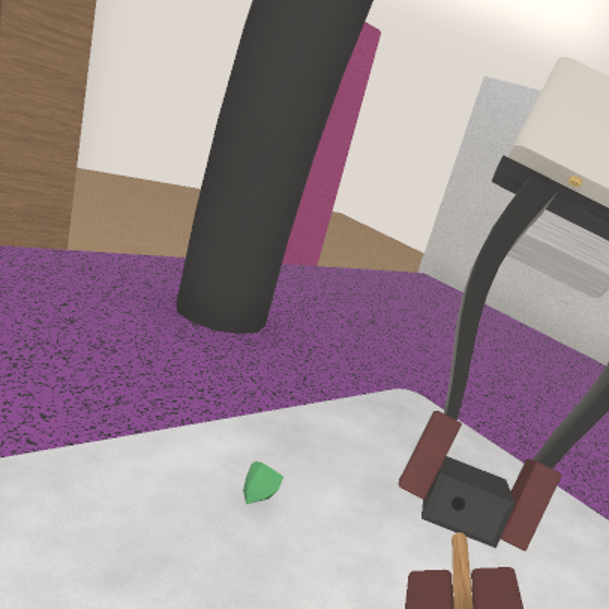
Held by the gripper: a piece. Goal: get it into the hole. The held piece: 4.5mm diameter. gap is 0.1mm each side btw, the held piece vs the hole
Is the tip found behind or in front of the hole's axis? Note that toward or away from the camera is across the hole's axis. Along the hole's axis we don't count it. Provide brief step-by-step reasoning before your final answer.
Tip at (459, 539), hole at (458, 503)
Gap along the axis ≈ 24.7 mm
Pushed straight in, it lands at (457, 509)
Its miss has a component of 6.0 px away from the viewer
Scale that way ≈ 2.97 px/mm
Offset = 6.0 / 2.97 = 2.0 mm
Final answer: Behind
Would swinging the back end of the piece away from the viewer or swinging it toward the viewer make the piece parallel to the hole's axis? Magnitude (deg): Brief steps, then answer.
If it were straight, the piece would be seen about 22° from end-on
It's seen about 27° from end-on
Its back end leans 27 - 22 = 5° away from the viewer, so its tip points toward the viewer
Final answer: 5° toward
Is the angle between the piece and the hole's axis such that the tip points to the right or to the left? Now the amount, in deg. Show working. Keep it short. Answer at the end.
Tip at (459, 539)
30 mm back along its center line: (463, 600)
If it were straight, that would be at (463, 589)
The difference has a component of 1.4 px to the left
At about 4.28 px/mm, that's 1.4 / 4.28 = 0.3 mm
Its back end leans asin(0.3 / 30) = 1° that way, so its tip points to the right
Final answer: 1° right
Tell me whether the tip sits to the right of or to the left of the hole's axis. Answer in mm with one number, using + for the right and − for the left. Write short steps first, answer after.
Tip at (459, 539), hole at (458, 503)
Gap along the axis ≈ 24.7 mm
Pushed straight in, it lands at (457, 509)
Its miss has a component of 1.8 px to the left
Scale that way ≈ 3.05 px/mm
Offset = 1.8 / 3.05 = 0.6 mm
Final answer: -0.6
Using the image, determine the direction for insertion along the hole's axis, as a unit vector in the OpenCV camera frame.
[0.04, -0.08, 1.00]
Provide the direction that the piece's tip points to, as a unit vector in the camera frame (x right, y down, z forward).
[0.04, -0.17, 0.98]
